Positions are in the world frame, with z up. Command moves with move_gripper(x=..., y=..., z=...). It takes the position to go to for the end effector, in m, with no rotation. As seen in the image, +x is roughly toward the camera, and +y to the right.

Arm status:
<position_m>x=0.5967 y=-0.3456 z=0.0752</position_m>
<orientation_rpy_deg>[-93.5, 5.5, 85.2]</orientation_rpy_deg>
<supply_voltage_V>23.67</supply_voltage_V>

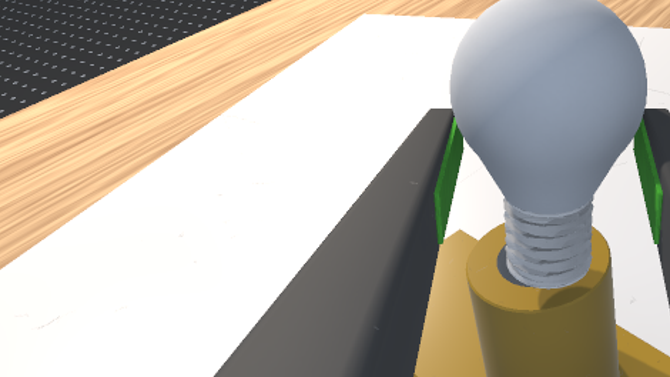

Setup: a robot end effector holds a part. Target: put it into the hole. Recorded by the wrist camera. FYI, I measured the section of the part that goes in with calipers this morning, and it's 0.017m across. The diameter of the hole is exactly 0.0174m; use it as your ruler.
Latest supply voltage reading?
23.67 V

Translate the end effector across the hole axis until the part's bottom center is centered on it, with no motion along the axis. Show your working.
Now at x=0.5967 y=-0.3456 z=0.0752
Move by x=-0.0086 y=-0.0021 z=0.0000
x: 0.5967 - 0.0086 = 0.5881
y: -0.3456 - 0.0021 = -0.3477
z: 0.0752 + 0.0000 = 0.0752
Answer: move_gripper(x=0.5881, y=-0.3477, z=0.0752)
